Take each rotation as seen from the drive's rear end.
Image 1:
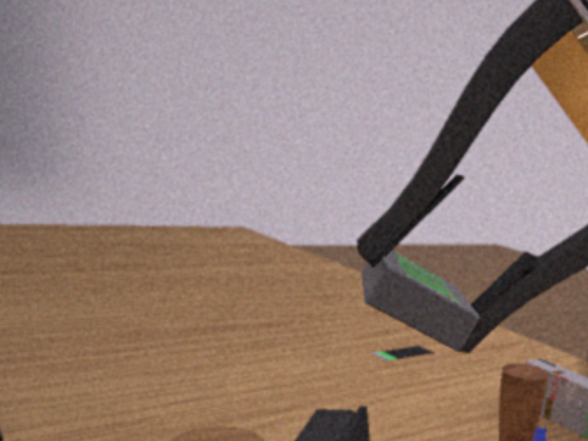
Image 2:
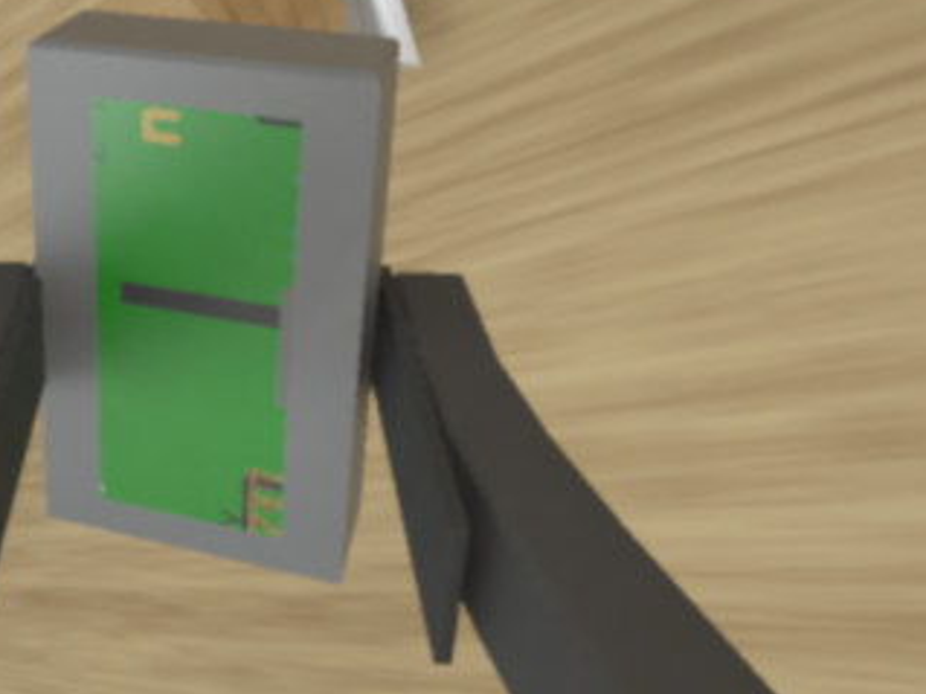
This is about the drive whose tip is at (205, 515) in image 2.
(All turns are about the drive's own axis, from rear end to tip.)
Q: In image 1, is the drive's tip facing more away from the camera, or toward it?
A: Toward
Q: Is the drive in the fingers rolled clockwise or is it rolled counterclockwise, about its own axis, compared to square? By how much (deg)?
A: Clockwise, 15.7 degrees
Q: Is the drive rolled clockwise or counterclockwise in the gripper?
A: Clockwise
